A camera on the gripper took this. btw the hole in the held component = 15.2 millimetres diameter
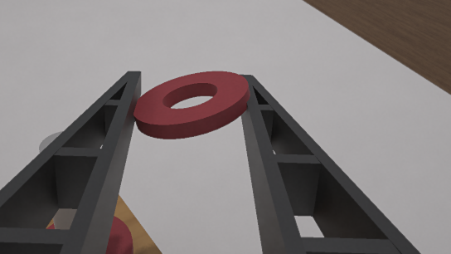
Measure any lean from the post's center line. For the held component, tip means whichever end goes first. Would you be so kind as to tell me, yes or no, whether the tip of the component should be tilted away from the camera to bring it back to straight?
Yes
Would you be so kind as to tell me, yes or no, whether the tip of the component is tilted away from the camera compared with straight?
No
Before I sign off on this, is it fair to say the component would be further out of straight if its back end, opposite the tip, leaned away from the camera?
Yes
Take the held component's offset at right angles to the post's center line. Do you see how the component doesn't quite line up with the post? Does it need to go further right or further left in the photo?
It needs to go further left.
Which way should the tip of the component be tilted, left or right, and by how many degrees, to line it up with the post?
Left, 10 degrees
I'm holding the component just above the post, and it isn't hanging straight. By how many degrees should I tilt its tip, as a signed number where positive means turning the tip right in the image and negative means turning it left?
-10°
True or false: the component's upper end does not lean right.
true
